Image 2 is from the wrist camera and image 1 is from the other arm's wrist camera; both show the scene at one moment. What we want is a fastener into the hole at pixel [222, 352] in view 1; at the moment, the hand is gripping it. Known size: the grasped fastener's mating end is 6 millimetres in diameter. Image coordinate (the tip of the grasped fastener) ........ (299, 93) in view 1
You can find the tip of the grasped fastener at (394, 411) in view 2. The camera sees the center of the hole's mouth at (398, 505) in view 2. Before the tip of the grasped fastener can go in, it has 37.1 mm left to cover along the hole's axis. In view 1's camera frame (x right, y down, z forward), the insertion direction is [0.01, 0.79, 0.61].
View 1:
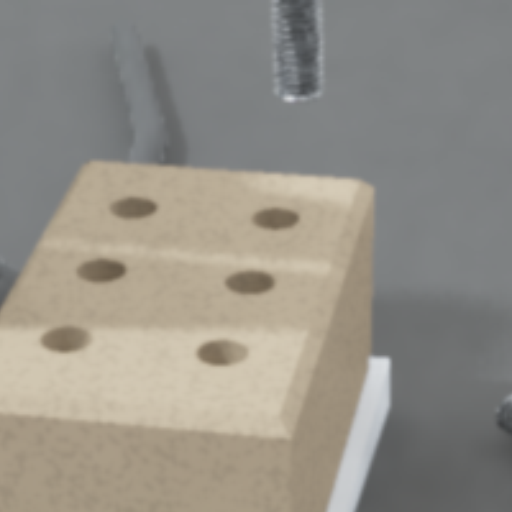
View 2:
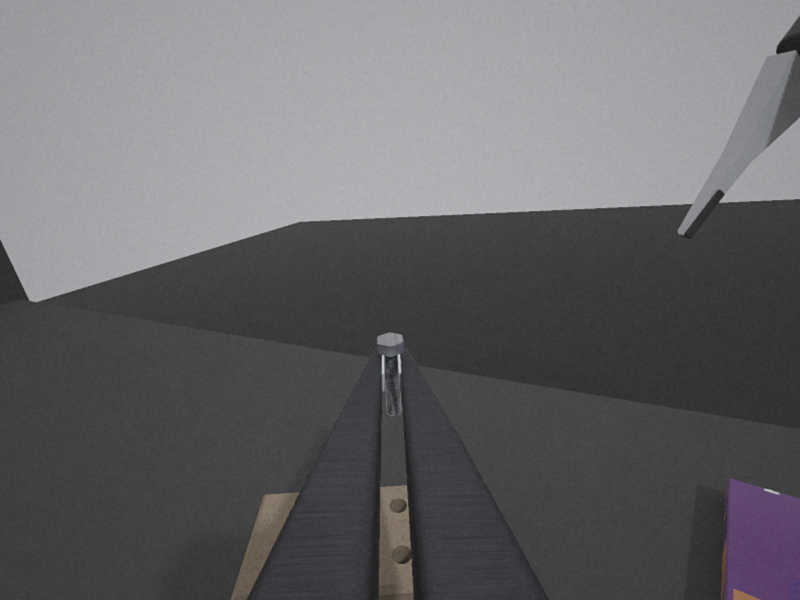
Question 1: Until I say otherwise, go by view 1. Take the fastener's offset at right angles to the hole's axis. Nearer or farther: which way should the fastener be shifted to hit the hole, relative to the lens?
Farther

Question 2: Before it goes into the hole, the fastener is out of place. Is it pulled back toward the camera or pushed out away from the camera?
Pulled back

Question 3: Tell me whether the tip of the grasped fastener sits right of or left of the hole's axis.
right

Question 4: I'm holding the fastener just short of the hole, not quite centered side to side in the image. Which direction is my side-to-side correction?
Leftward.
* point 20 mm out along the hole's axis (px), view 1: (218, 215)
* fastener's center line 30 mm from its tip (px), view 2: (390, 344)
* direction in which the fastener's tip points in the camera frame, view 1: [0.04, 0.80, 0.59]
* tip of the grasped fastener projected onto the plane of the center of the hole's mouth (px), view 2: (396, 485)
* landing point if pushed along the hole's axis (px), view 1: (299, 358)
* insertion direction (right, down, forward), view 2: [0.02, 0.94, 0.34]

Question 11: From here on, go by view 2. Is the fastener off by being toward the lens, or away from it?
Away from the lens, 10.4 mm.
